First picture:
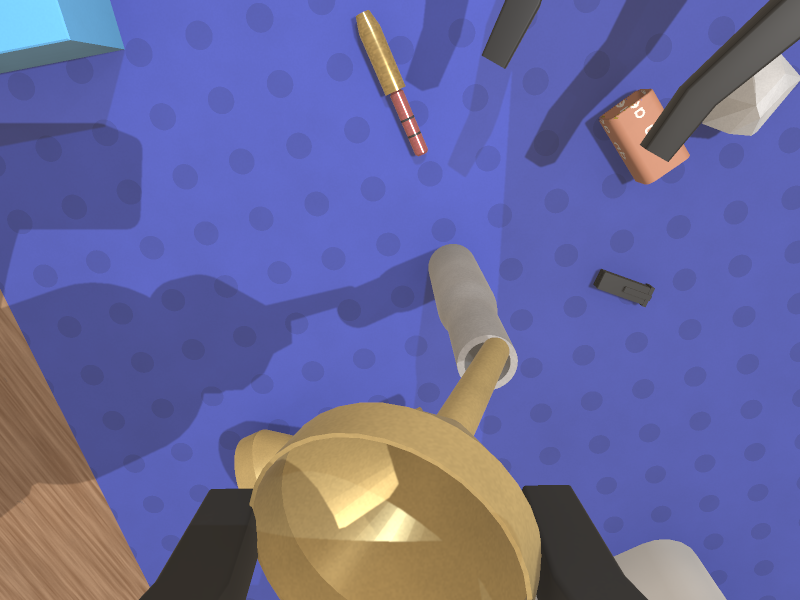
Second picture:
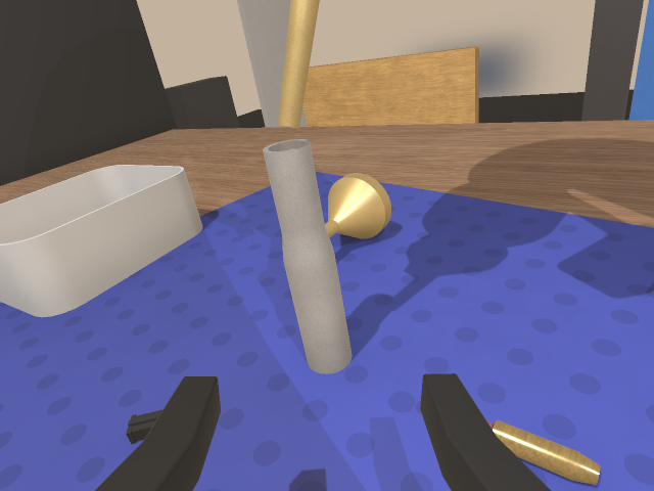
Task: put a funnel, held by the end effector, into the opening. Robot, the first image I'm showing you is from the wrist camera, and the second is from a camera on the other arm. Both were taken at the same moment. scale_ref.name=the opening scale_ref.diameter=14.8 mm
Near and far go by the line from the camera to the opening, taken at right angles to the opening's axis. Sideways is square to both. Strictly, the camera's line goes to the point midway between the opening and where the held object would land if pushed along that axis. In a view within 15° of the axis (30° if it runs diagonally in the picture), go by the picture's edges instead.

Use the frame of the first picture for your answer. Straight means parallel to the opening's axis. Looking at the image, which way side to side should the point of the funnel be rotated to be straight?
Left
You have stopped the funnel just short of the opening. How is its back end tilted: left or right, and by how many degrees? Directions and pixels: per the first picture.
Left, 21°
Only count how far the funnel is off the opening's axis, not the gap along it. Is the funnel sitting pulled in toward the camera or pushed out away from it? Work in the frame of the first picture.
Pulled in toward the camera, 7.5 mm.
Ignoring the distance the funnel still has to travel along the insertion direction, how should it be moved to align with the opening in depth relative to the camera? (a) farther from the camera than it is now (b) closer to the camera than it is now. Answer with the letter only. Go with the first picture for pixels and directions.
a
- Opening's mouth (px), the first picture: (487, 363)
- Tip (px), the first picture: (496, 349)
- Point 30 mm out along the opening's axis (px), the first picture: (504, 409)
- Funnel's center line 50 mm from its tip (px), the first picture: (447, 439)
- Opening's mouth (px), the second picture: (286, 145)
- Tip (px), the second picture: (288, 126)
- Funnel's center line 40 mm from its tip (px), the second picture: (303, 10)
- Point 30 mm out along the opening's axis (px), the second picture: (269, 66)
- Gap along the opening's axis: 8.6 mm
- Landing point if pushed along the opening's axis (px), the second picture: (292, 149)
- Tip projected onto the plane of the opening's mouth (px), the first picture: (491, 338)
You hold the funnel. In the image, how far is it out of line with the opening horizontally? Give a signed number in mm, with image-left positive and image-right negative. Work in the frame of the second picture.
-2.4 mm
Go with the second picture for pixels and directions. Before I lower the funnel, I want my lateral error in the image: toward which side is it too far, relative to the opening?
The right.
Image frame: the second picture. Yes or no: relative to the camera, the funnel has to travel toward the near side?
No
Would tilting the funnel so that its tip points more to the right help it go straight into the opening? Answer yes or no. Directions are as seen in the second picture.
yes
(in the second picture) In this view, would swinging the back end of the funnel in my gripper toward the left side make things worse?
No
